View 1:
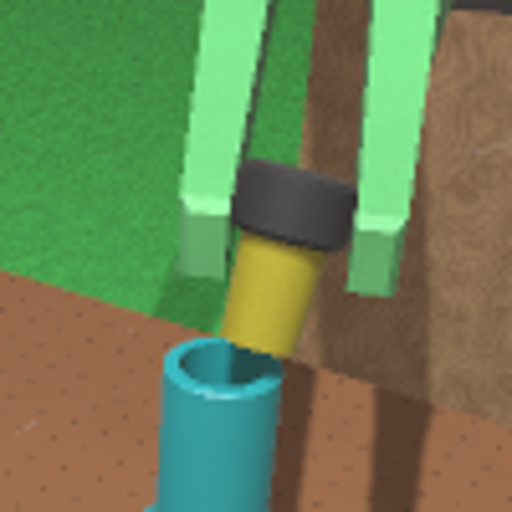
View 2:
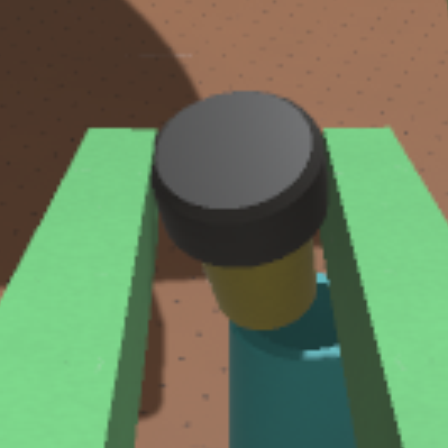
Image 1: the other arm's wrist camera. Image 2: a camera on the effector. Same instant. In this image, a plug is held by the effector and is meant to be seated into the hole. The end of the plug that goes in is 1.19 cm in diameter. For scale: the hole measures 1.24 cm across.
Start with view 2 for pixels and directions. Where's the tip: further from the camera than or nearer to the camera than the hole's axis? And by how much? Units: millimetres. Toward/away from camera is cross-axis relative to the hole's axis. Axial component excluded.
0.3 mm nearer
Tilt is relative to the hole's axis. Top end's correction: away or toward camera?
away
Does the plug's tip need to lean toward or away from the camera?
It needs to lean toward the camera.
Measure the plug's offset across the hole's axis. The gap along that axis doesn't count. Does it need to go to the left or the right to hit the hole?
right
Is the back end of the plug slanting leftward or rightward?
It slants leftward.
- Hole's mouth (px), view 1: (223, 364)
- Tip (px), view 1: (258, 344)
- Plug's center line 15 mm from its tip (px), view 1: (286, 237)
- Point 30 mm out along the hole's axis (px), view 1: (239, 157)
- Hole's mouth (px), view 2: (307, 314)
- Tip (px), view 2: (266, 288)
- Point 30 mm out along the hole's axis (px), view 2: (316, 73)
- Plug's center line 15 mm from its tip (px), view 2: (246, 204)
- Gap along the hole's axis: 3.8 mm
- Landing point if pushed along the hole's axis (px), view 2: (265, 315)
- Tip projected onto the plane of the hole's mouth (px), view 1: (255, 368)
